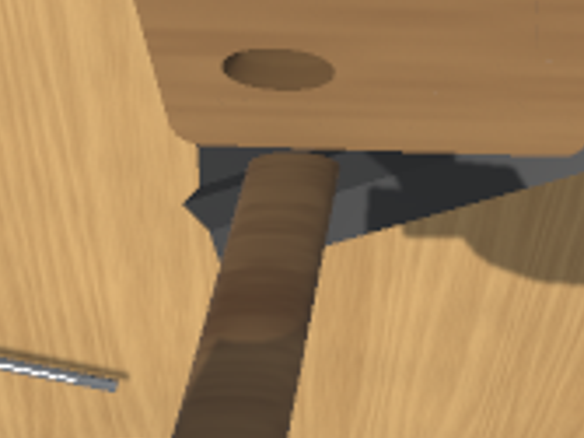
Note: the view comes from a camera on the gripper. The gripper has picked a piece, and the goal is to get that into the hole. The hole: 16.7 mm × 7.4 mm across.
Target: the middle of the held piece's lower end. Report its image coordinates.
(294, 166)
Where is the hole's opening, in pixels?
(278, 69)
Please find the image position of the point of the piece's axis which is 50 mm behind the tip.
(240, 391)
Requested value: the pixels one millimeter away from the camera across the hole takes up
5.5
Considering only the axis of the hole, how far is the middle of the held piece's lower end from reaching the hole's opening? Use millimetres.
1.8 mm
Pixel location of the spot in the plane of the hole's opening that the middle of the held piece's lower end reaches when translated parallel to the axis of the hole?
(295, 158)
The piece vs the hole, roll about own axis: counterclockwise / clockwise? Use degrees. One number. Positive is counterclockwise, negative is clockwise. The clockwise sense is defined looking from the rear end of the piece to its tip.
1
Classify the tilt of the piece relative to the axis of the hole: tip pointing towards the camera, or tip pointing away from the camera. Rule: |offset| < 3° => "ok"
Away
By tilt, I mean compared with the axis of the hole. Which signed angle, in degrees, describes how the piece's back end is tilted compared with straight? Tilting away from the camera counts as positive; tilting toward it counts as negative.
-8°
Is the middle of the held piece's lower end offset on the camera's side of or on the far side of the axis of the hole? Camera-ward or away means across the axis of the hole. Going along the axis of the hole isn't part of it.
Far side
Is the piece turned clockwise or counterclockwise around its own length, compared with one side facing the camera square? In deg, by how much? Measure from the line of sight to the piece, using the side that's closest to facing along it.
Counterclockwise, 19°
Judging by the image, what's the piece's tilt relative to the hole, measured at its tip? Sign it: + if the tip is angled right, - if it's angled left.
2°
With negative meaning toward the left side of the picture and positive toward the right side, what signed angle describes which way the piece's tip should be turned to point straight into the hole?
-2°
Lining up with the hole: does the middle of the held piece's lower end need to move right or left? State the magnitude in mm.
Left, 5.1 mm
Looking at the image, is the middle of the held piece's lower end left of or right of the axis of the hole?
Right
